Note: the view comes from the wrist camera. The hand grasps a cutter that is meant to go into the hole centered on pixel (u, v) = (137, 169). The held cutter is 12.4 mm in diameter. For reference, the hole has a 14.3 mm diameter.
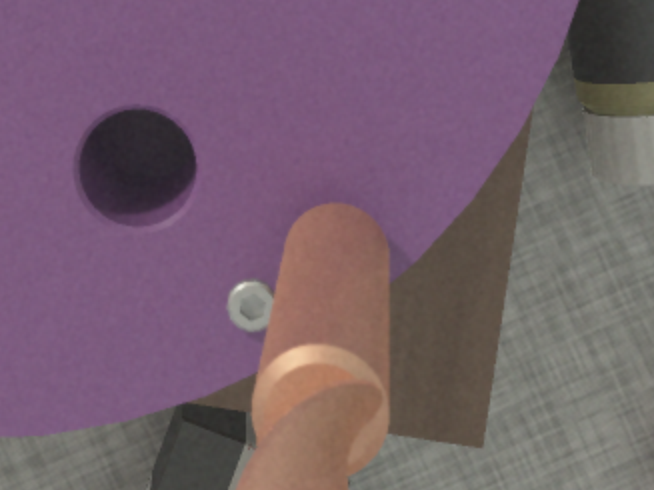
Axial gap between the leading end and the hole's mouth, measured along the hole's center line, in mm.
Hard to tell from nearly end-on: probably 0 to 21 mm. A side view would help.
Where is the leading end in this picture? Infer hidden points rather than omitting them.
(336, 251)
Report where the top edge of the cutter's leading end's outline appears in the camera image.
(336, 210)
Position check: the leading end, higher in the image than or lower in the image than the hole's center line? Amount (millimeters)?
9 mm lower
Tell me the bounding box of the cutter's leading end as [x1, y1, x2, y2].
[295, 210, 378, 293]
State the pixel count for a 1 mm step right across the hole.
8.3
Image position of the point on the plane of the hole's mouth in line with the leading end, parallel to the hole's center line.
(336, 248)
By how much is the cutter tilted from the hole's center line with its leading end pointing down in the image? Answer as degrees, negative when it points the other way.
-2
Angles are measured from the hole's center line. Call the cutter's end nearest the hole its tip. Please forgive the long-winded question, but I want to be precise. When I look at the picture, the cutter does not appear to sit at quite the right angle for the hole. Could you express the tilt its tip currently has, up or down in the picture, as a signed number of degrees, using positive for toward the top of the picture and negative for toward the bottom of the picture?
+2°
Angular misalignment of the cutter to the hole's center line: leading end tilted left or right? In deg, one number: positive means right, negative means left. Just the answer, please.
5
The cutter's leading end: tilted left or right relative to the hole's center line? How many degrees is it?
5° right
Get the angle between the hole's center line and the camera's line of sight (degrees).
12
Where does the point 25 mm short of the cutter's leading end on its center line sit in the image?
(329, 319)
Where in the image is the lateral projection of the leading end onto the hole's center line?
(136, 172)
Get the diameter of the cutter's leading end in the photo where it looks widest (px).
84
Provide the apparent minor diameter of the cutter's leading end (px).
81
